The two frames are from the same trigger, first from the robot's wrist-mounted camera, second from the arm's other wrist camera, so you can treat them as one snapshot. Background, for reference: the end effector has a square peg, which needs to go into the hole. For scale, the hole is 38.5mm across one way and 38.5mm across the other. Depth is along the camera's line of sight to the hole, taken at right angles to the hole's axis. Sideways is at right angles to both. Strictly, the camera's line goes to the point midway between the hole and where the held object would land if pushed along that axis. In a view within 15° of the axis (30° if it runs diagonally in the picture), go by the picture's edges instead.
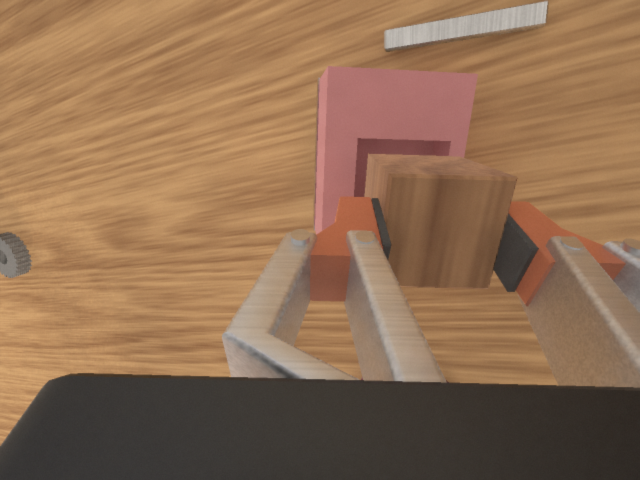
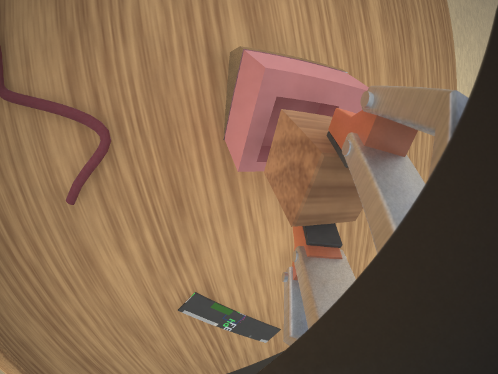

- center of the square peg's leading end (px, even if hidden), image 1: (407, 199)
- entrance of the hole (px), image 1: (399, 187)
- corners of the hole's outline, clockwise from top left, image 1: (357, 138), (450, 141), (437, 231), (351, 231)
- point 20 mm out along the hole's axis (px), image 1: (418, 196)
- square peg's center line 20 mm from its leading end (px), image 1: (422, 215)
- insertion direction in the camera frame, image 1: [-0.09, -0.31, 0.95]
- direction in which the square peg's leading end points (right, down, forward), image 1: [0.01, -0.37, 0.93]
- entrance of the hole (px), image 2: (298, 133)
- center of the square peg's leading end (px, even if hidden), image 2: (302, 144)
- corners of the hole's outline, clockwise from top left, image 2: (276, 96), (339, 106), (314, 162), (256, 162)
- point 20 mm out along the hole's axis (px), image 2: (316, 156)
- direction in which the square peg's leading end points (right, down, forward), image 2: [-0.24, -0.61, 0.75]
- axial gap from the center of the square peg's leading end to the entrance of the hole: 10.1 mm
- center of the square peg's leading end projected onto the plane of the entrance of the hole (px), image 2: (294, 133)
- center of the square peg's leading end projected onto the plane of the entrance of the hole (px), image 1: (398, 194)

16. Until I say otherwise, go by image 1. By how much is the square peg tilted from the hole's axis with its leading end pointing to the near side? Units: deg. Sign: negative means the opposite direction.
-3

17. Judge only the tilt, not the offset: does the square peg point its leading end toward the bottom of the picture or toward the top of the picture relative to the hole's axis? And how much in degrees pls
6 deg up

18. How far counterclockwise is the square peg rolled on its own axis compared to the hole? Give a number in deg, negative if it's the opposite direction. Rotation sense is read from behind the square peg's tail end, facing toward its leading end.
0

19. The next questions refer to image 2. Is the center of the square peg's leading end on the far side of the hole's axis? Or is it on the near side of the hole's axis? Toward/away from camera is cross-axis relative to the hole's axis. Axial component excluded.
near side

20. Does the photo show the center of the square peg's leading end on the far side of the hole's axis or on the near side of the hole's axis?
near side
